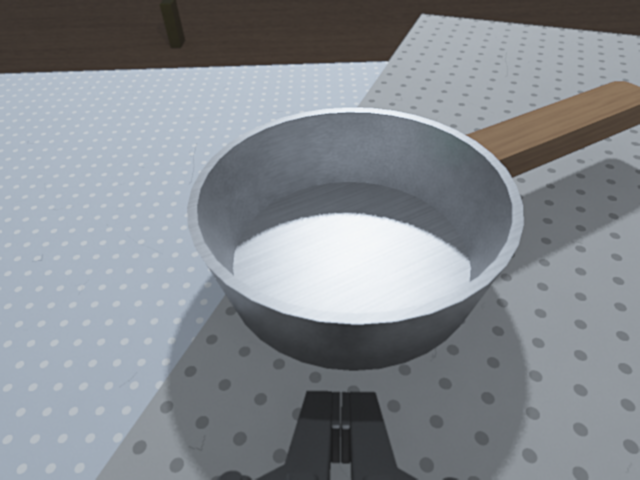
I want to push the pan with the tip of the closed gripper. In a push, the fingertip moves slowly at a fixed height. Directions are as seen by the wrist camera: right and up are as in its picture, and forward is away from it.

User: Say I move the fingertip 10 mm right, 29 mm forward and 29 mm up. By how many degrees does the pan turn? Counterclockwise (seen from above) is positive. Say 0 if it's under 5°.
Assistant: 0
